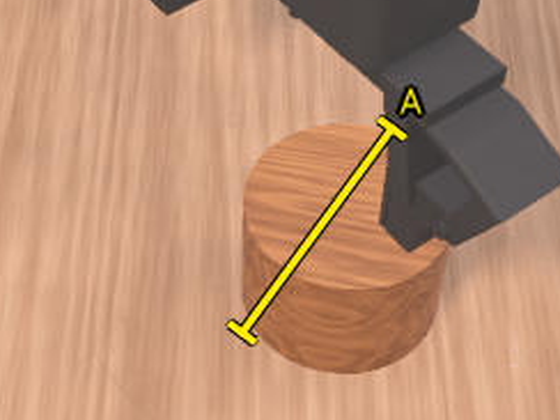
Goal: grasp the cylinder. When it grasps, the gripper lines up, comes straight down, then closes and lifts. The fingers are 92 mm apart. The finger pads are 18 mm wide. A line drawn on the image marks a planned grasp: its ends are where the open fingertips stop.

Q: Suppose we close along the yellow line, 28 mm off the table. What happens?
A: It's held firmly, and lifts cleanly.
